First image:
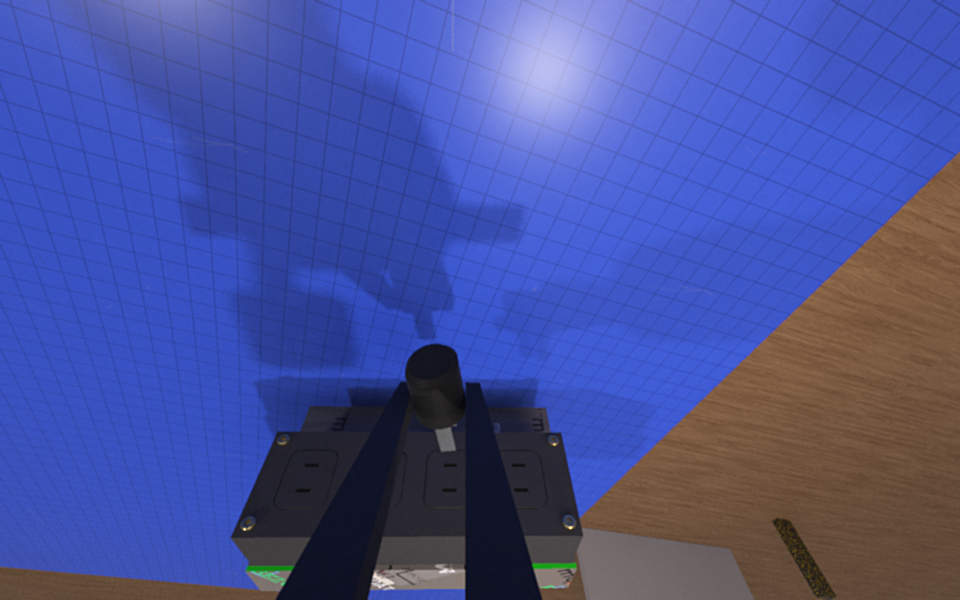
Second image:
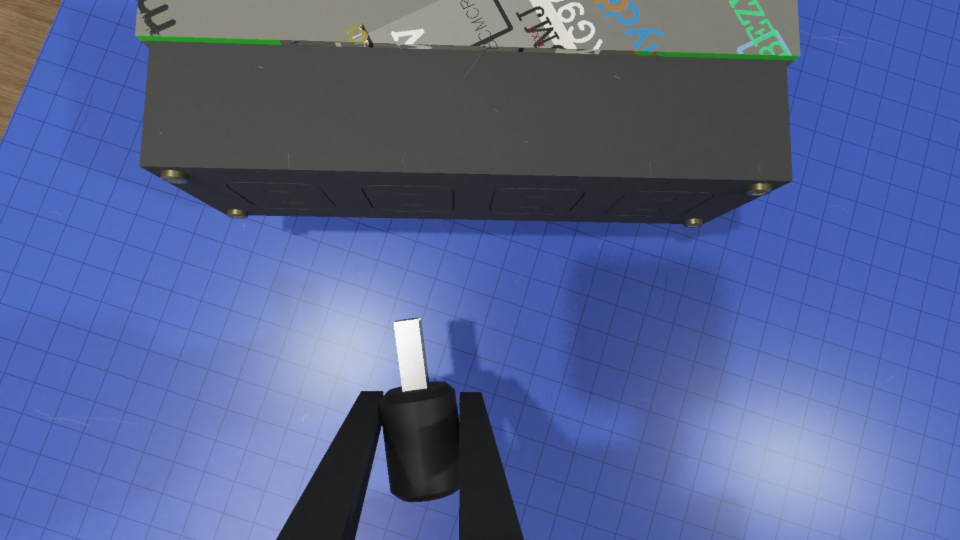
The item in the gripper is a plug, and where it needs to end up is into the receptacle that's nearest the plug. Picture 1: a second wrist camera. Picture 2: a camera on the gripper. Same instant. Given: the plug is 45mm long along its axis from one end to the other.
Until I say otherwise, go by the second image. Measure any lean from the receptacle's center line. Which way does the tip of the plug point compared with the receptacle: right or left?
Left
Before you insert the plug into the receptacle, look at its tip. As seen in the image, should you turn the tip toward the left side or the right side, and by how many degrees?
The right side, 9 degrees
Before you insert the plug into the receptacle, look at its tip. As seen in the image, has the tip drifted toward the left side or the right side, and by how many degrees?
The left side, 9 degrees
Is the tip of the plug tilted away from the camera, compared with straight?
No
